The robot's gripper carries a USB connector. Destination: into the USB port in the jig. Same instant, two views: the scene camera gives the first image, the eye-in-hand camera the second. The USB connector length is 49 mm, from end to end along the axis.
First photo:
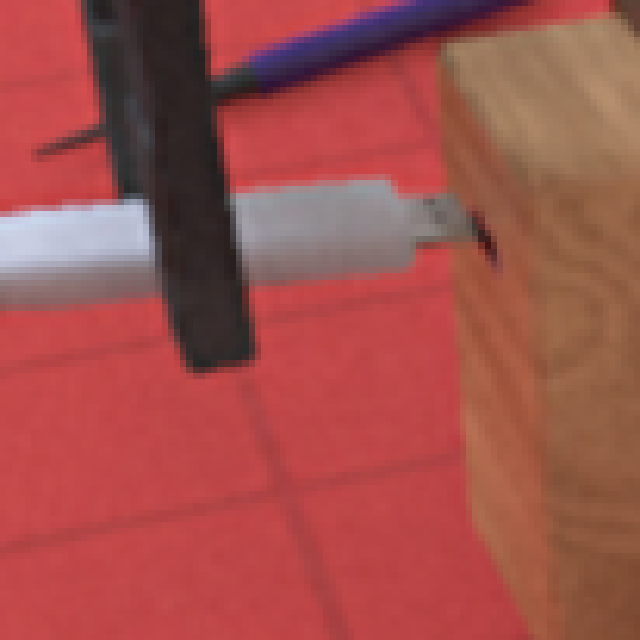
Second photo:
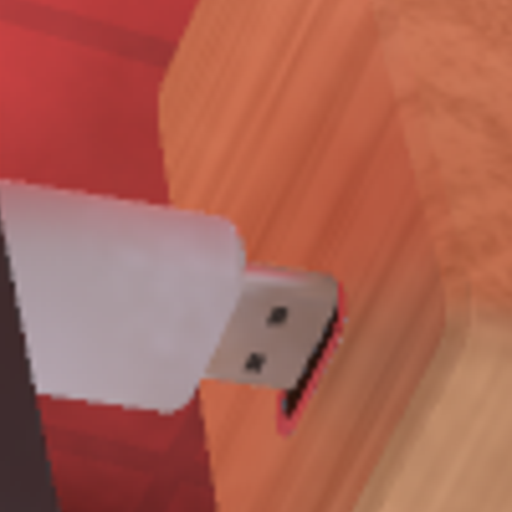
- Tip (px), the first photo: (465, 217)
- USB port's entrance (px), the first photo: (486, 240)
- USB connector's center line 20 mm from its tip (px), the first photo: (273, 237)
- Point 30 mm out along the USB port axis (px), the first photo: (196, 299)
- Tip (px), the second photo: (313, 333)
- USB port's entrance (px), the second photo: (310, 360)
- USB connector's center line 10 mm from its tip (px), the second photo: (156, 309)
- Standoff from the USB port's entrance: 1.2 mm
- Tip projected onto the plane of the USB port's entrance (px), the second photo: (332, 338)
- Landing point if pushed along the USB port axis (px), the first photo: (476, 214)

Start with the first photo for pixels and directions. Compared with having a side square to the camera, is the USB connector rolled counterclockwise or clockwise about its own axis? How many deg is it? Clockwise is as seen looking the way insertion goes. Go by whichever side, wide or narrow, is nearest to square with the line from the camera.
Can't tell exactly from this view: probably between 36° clockwise and 0°. I'd look again from closer, or from another side.

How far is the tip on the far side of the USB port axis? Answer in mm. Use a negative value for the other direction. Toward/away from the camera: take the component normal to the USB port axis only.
1.8

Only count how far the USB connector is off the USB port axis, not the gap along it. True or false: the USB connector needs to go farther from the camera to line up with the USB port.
False

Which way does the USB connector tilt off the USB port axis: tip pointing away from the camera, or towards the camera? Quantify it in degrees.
4° away

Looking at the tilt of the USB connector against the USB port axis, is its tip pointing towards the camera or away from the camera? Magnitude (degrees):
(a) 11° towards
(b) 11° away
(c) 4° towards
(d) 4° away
d

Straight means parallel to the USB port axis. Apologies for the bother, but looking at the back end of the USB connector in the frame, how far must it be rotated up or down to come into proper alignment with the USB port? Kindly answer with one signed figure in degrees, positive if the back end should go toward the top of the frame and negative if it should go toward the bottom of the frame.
-5°

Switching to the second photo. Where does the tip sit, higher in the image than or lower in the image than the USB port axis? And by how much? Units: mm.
1.6 mm higher

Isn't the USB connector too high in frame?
Yes

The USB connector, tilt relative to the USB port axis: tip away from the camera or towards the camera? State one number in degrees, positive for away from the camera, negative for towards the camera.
5
